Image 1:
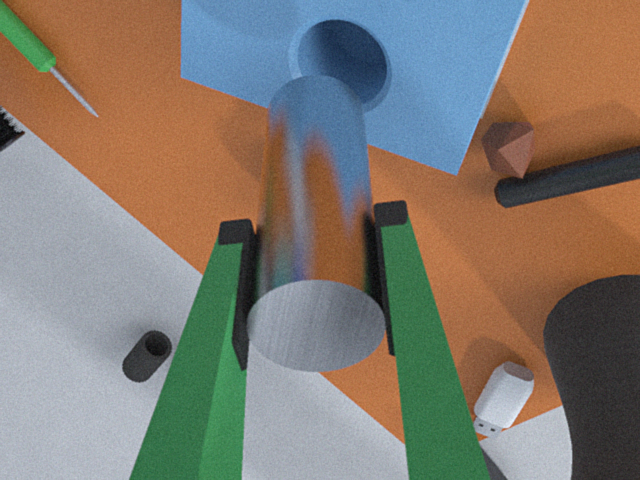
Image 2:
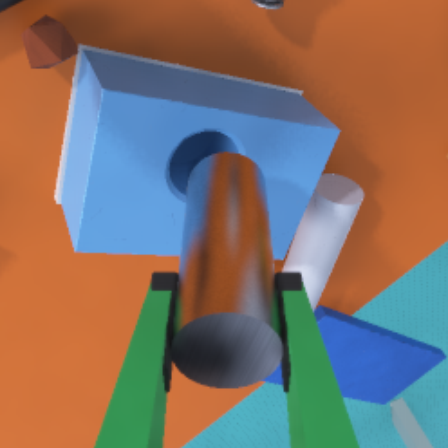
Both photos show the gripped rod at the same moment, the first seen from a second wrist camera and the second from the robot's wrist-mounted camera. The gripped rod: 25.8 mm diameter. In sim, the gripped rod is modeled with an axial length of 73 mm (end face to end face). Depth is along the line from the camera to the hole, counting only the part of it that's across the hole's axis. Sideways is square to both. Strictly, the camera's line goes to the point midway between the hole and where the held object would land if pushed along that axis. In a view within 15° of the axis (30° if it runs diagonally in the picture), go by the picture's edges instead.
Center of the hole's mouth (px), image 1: (339, 68)
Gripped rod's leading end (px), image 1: (315, 118)
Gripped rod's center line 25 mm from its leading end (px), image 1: (315, 174)
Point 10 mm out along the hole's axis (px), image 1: (327, 85)
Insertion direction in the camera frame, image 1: [0.35, -0.64, 0.68]
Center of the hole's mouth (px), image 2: (206, 168)
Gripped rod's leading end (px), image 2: (226, 188)
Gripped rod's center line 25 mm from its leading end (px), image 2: (226, 231)
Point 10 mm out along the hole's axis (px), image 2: (216, 182)
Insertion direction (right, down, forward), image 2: [-0.35, -0.64, 0.68]
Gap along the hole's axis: 0.021 m
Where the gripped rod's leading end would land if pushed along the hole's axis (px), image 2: (206, 158)
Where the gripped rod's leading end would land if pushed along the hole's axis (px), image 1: (340, 81)
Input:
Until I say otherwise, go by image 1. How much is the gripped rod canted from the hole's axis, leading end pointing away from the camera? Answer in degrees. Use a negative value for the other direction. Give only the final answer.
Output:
12
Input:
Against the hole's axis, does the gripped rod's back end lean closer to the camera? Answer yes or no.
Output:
Yes
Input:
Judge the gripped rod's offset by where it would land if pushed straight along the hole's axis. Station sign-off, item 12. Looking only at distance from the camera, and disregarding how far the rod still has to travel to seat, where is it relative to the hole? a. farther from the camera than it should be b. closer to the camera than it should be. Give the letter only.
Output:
a
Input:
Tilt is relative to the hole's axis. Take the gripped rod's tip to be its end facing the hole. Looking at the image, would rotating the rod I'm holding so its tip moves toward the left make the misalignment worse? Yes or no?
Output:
Yes
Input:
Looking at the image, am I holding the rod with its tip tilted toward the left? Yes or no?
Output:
Yes
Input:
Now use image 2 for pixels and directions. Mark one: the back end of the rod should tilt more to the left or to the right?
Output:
right
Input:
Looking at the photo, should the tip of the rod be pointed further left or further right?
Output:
It should be pointed further left.
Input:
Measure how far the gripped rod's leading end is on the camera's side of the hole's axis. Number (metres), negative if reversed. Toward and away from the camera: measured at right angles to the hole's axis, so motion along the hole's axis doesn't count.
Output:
0.004
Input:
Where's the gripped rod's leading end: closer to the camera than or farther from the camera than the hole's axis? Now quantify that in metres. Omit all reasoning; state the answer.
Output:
0.004 m closer
